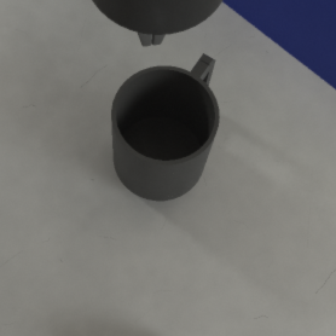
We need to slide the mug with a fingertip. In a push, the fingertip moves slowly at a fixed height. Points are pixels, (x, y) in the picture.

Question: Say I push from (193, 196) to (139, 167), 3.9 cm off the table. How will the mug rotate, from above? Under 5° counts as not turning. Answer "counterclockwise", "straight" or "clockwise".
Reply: clockwise
